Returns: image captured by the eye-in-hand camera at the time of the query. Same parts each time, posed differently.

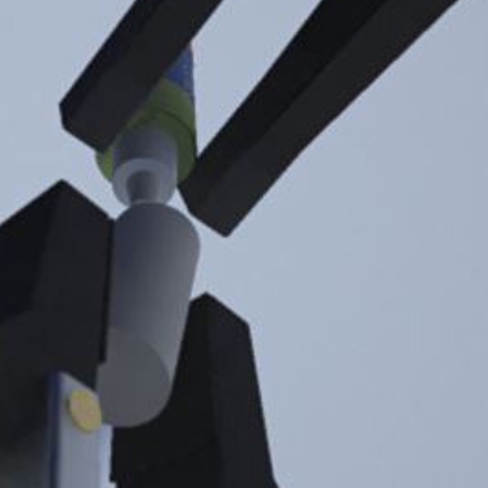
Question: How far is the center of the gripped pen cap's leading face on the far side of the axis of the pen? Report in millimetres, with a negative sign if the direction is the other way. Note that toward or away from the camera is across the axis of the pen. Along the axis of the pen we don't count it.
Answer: 2.9
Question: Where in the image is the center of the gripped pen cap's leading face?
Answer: [154, 242]
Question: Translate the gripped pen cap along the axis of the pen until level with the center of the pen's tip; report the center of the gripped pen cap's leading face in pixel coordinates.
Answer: [155, 223]

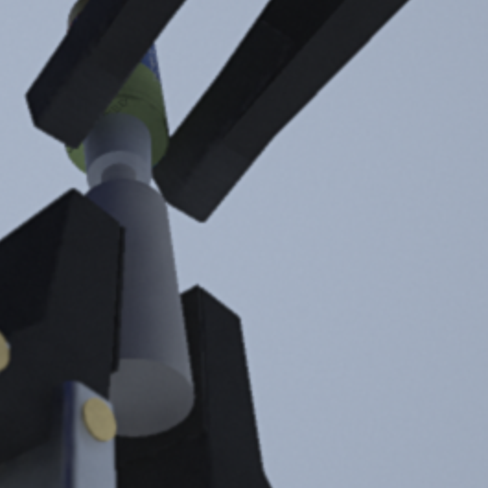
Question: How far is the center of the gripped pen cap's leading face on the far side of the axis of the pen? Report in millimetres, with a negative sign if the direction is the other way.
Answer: 0.0
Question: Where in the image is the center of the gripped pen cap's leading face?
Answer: [121, 214]
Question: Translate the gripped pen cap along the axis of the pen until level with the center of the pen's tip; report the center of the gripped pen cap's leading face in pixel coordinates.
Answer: [120, 205]

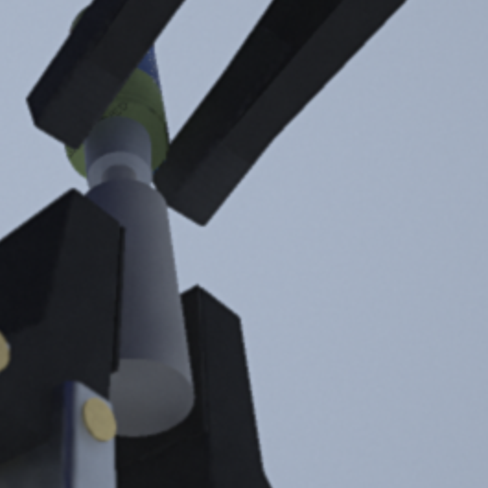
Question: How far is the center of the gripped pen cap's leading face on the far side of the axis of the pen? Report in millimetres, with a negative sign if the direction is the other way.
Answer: 0.0
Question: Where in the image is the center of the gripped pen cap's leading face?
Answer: [121, 214]
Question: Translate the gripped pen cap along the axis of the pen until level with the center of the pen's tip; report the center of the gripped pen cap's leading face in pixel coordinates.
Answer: [120, 204]

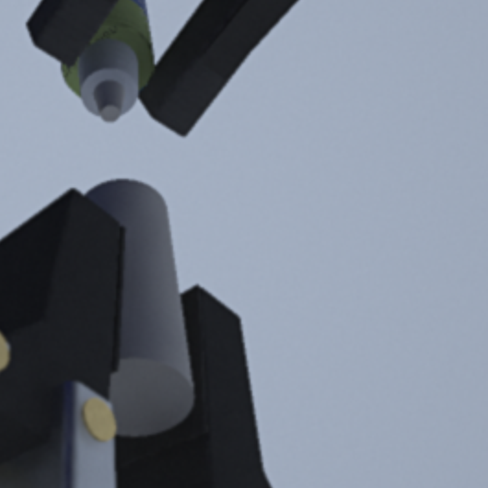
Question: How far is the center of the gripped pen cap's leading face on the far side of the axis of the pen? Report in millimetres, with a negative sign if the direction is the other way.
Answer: 3.1
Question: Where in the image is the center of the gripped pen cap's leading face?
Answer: [121, 214]
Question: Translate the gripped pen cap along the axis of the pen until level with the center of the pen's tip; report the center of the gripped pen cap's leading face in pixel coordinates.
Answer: [115, 127]

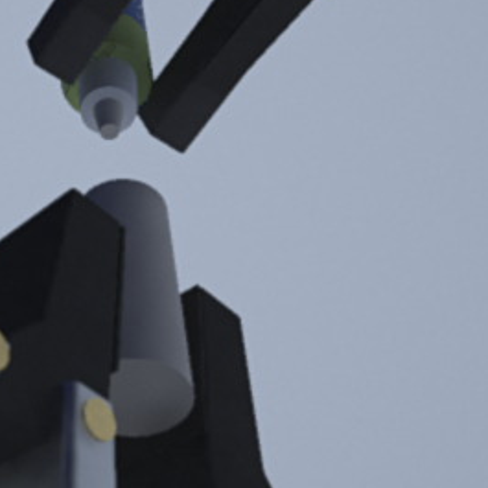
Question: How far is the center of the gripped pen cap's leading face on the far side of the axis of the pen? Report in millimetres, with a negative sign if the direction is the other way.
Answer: -1.1
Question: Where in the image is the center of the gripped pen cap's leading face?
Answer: [121, 214]
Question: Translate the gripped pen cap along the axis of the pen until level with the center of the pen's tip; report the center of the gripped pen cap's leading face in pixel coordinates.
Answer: [115, 127]

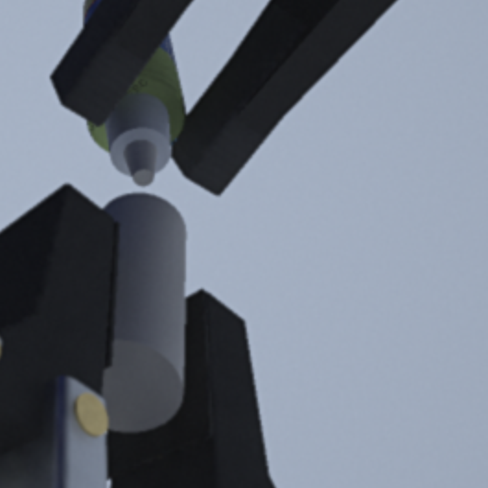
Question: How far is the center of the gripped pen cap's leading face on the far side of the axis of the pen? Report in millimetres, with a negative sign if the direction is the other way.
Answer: 1.2
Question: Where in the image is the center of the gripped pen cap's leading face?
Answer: [140, 231]
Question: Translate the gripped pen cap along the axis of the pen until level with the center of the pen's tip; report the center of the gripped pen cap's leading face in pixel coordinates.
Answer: [135, 184]

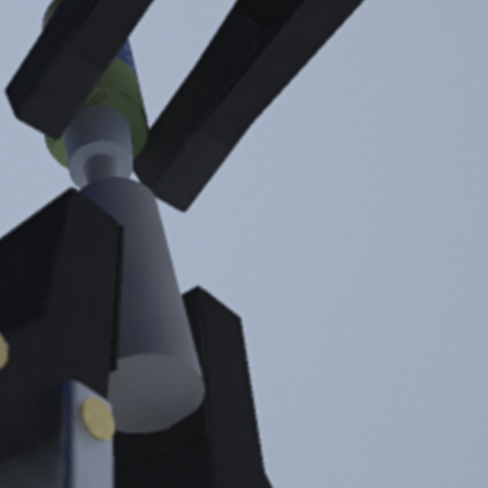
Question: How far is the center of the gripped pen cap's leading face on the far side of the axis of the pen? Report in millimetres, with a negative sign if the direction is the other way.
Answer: 1.2
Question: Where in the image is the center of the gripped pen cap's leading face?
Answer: [111, 213]
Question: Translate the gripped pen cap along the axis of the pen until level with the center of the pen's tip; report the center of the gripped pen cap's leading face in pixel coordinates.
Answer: [110, 198]

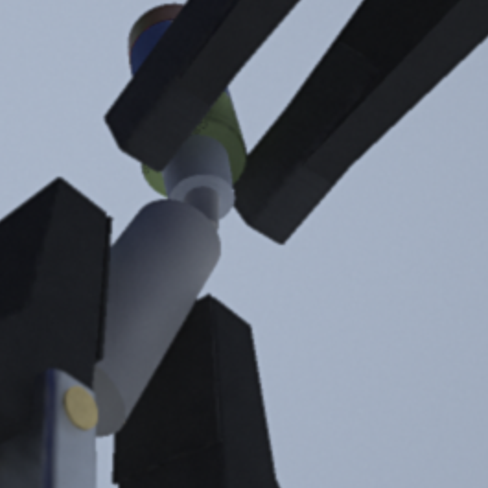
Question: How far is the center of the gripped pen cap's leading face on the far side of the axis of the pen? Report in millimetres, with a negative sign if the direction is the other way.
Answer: -2.2
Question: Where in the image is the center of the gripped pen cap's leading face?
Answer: [176, 237]
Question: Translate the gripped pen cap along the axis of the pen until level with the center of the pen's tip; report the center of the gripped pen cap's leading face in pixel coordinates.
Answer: [174, 223]
